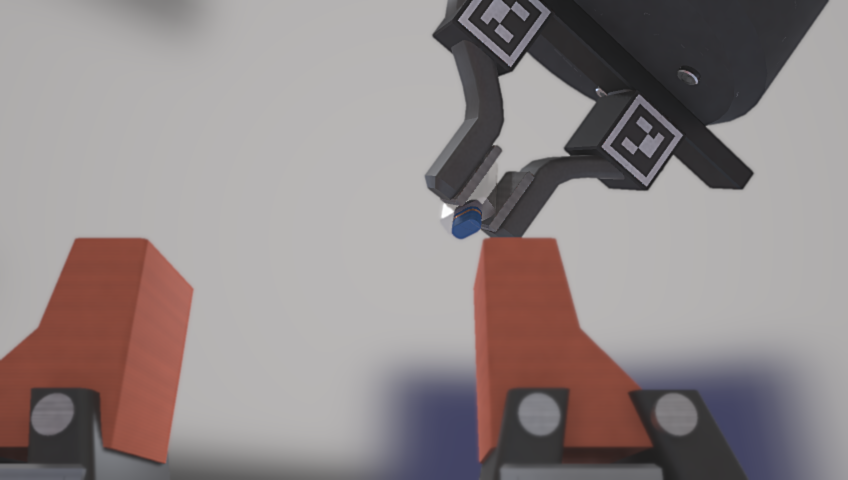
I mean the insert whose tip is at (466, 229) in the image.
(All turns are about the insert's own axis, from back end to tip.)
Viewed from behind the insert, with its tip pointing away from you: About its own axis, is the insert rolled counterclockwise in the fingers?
yes
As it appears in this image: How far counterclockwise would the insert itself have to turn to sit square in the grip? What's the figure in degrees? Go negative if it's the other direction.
16
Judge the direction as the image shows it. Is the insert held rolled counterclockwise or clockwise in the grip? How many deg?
clockwise, 16°
